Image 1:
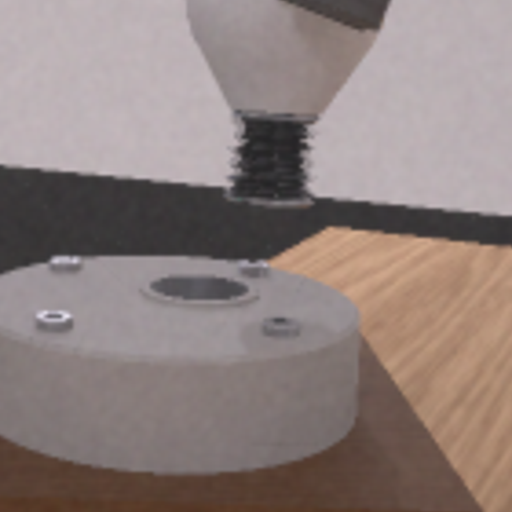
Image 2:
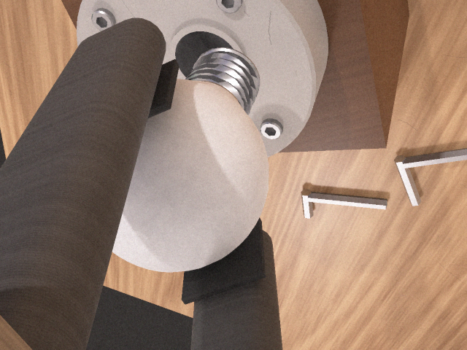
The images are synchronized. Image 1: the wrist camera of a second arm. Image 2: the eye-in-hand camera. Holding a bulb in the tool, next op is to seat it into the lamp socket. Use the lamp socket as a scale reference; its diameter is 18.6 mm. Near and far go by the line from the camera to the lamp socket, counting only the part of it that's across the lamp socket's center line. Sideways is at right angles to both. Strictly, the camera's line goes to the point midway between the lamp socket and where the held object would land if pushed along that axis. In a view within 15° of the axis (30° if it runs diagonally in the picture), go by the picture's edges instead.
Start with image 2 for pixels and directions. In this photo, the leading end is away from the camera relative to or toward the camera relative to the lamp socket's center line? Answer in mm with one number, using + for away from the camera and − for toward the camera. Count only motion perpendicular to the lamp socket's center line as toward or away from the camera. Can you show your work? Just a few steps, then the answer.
Image 2: leading end at (227,77), lamp socket at (207,61)
Image 1: leading end at (268,202), lamp socket at (199,287)
Let g be the gap along the axis, d the offset away from image 2's camera, and s the offset to the right in image 2
s ≈ 6.6 mm
In image 2 it looks 0.7 mm out along the axis: 0.63 g + 0.78 d - 0.03 s = 0.7
In image 1 it looks 16.6 mm out along the axis: 0.97 g - 0.2 d - 0.16 s = 16.6
Solving: g = 15.8 mm, d = -11.6 mm
So: -11.6

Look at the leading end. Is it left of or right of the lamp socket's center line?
Right

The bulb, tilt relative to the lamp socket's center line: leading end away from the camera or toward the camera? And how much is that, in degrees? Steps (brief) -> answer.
Leading end at (227,77)
50 mm back along its center line: (151,214)
If it were straight, that would be at (147,231)
The difference has a component of 15.6 px toward the camera
At about 3.19 px/mm, that's 15.6 / 3.19 = 4.9 mm
Its back end leans asin(4.9 / 50) = 6° that way, so its leading end points away from the camera
So: 6° away
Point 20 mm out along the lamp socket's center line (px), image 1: (202,183)
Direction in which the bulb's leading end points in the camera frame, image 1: [-0.06, 0.99, 0.09]
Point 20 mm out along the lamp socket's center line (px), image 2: (181,105)
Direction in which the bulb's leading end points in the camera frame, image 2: [0.26, -0.61, 0.75]
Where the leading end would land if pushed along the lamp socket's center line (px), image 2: (245,43)
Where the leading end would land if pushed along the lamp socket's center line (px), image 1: (264,283)

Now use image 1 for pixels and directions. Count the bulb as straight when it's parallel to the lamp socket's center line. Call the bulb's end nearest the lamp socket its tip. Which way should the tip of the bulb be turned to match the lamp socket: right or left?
Right
